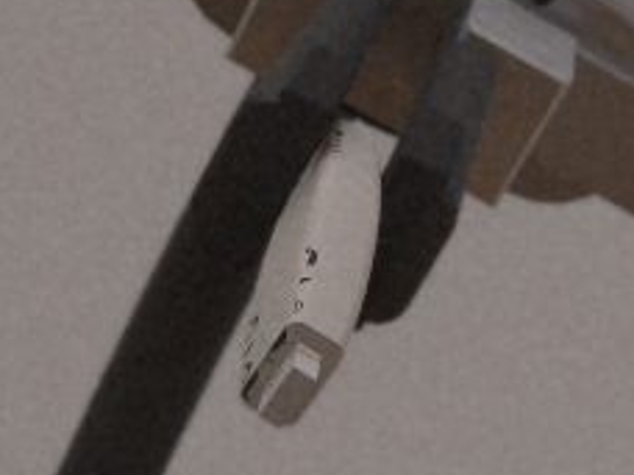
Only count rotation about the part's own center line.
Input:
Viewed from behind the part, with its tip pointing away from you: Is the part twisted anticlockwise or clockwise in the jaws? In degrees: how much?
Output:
5 degrees anticlockwise
